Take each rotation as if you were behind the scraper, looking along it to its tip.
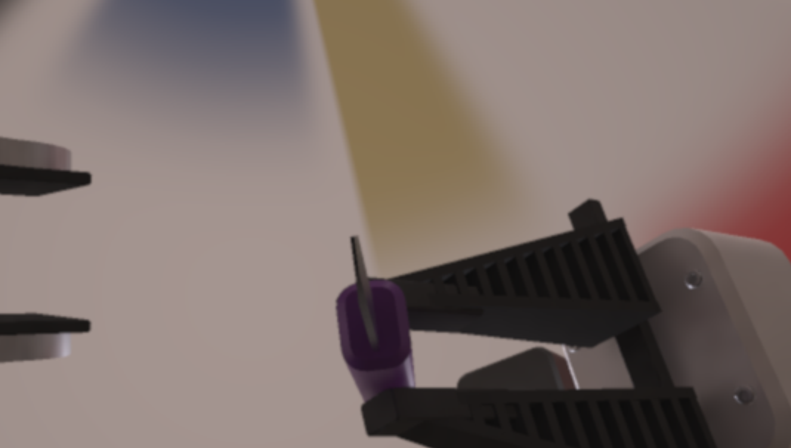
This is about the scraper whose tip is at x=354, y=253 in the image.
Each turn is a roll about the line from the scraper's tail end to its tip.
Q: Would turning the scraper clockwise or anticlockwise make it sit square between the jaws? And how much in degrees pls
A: clockwise, 6.0°

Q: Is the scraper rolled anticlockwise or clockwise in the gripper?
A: anticlockwise
